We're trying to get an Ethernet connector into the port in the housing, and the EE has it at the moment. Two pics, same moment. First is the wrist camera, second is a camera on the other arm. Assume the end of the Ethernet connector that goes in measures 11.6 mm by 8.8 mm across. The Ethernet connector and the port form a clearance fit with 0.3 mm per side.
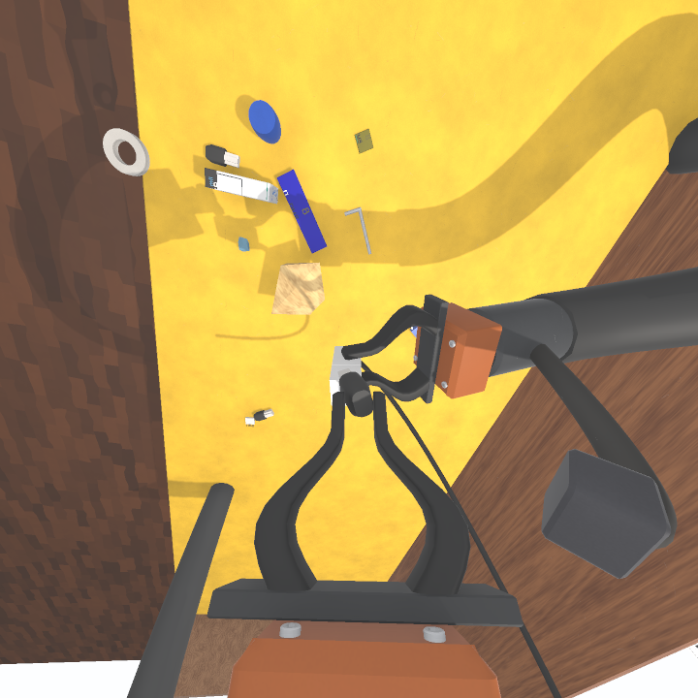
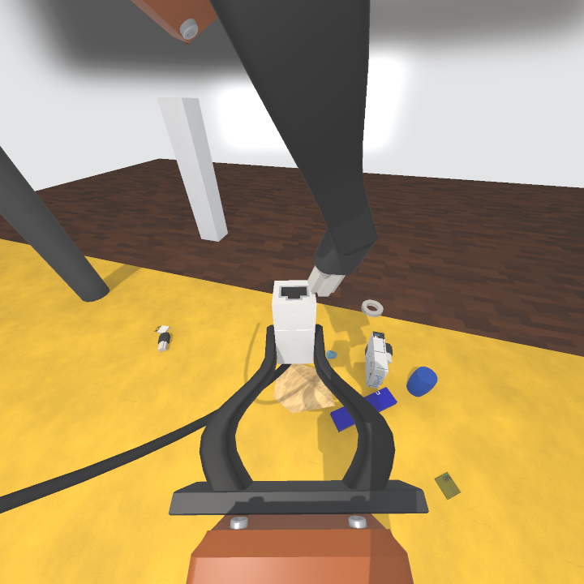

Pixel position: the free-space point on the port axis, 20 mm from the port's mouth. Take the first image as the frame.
[344, 416]

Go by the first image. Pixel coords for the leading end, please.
[345, 378]

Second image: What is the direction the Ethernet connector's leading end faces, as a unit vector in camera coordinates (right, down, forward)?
[-0.26, 0.60, 0.76]

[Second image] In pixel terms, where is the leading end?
[320, 287]

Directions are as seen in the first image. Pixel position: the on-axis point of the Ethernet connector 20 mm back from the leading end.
[354, 391]

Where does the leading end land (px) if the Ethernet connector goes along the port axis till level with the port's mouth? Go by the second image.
[319, 291]

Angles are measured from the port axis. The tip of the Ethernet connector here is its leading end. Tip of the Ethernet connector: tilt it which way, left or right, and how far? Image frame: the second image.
17° to the right

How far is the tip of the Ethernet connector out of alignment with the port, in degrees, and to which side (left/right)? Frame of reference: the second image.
17 degrees, left

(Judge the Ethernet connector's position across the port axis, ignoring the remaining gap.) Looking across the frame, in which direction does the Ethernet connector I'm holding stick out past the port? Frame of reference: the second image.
To the right.

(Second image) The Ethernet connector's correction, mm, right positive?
-12 mm

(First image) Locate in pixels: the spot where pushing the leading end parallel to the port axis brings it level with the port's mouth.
[345, 376]

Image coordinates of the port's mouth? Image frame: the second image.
[293, 291]

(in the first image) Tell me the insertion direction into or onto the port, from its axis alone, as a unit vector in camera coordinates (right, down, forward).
[0.03, -0.48, 0.88]

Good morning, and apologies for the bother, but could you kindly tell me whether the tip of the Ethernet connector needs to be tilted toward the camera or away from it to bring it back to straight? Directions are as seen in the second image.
Toward

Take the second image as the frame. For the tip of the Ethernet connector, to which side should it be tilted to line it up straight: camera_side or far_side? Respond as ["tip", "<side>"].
["tip", "camera_side"]

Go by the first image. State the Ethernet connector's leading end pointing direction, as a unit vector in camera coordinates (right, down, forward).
[-0.23, -0.20, 0.95]

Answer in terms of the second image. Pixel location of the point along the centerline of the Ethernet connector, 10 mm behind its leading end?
[328, 272]

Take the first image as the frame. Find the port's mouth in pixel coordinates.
[346, 393]

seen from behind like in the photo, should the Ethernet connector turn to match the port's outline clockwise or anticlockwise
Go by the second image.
clockwise

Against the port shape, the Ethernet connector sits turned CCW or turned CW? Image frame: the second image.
CCW

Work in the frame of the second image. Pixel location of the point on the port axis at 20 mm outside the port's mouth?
[293, 252]

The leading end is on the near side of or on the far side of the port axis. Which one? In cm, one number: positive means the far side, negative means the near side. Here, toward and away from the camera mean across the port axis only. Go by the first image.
-1.2

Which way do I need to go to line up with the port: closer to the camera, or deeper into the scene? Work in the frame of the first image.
Deeper into the scene.
